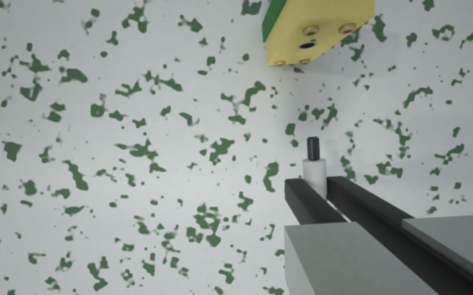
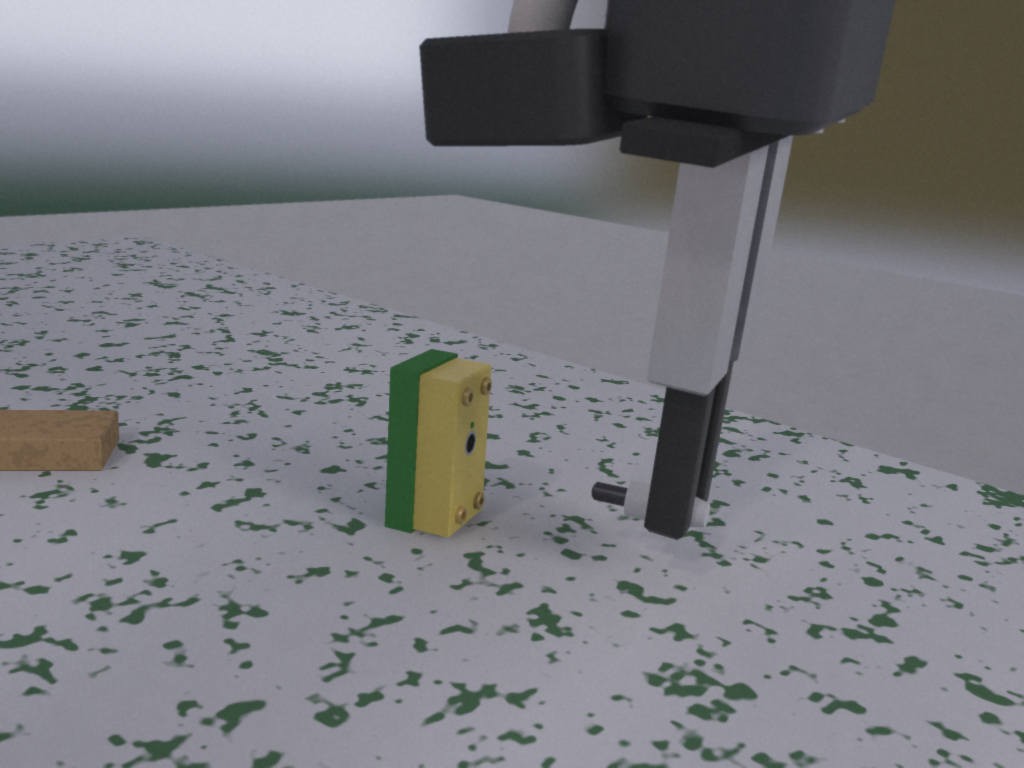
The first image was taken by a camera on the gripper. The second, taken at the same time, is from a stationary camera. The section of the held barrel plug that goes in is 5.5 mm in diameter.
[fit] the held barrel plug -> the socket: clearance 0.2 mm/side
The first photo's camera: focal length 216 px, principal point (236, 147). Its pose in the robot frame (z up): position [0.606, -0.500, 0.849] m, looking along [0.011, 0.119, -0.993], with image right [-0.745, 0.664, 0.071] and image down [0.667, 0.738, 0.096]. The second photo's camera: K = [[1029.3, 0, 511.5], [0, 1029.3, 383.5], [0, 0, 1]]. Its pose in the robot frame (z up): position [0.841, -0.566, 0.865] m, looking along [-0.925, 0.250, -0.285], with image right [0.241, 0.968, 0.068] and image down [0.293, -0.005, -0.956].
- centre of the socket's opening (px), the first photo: (307, 45)
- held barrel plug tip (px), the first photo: (312, 136)
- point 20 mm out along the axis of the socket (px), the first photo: (309, 95)
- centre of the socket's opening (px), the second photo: (470, 443)
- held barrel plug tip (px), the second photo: (593, 490)
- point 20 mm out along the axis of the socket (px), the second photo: (532, 456)
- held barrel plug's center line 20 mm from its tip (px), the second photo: (659, 504)
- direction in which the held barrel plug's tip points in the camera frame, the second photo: [-0.92, -0.17, 0.36]
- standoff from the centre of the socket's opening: 38.5 mm
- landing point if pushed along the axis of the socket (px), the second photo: (474, 463)
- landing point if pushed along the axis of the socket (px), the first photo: (308, 51)
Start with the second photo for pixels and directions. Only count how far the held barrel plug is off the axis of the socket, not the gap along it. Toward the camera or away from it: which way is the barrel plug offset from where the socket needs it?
Away
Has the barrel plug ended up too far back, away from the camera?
Yes
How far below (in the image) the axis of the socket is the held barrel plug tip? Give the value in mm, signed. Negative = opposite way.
5.9
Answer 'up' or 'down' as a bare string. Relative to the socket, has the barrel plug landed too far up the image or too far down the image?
down
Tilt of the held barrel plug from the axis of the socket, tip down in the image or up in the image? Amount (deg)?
0.0°
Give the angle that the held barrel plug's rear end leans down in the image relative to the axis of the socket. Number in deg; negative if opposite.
0.0
